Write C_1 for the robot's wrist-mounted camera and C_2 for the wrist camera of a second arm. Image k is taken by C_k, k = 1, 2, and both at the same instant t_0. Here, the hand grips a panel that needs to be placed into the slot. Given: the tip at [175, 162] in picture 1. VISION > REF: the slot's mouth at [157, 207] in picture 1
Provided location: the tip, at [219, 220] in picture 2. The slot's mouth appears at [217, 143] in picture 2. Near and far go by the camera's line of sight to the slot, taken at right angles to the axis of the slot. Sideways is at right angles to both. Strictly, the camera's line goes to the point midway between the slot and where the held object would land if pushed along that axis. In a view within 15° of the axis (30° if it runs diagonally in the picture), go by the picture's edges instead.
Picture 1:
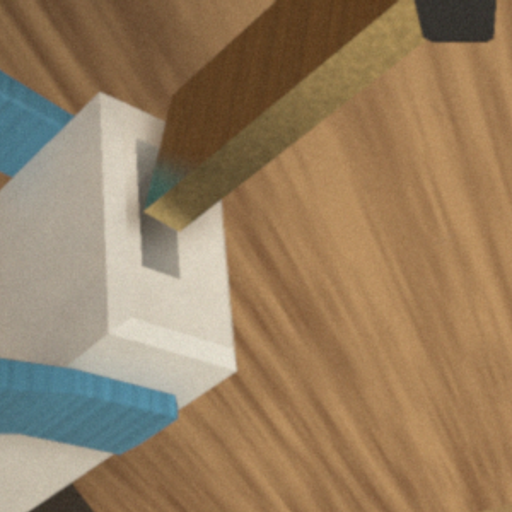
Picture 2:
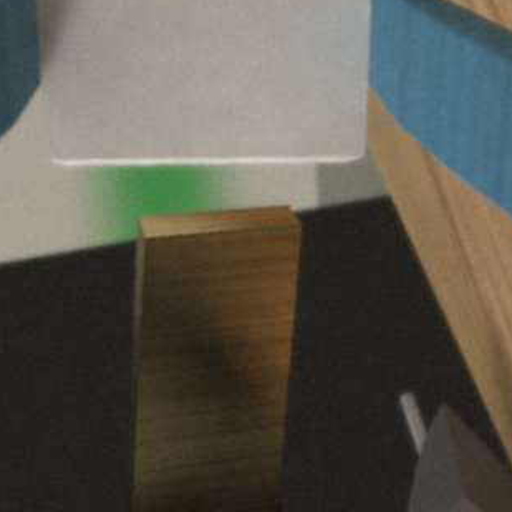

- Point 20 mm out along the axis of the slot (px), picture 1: [243, 134]
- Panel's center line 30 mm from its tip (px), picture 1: [312, 46]
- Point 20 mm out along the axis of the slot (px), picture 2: [217, 268]
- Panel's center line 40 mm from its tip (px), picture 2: [204, 464]
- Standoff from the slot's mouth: 9.6 mm
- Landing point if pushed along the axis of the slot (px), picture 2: [219, 157]
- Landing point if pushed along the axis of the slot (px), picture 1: [135, 197]
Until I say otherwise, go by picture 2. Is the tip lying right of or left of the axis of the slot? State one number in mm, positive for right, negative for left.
0.3
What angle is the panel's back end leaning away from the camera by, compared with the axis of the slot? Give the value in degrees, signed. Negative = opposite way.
-2
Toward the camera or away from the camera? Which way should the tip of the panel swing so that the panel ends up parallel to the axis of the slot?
Toward
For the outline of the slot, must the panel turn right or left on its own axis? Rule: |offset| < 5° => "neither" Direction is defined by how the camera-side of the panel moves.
Left
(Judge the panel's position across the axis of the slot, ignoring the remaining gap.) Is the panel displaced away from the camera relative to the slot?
No
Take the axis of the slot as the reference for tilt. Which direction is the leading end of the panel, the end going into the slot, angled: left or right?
right
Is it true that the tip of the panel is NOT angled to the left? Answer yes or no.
yes
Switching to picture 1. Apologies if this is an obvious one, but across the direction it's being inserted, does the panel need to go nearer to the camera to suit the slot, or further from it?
further
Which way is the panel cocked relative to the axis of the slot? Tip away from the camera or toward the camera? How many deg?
Away, 4°
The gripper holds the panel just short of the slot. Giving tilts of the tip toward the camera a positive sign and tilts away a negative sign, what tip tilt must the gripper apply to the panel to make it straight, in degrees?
+4°
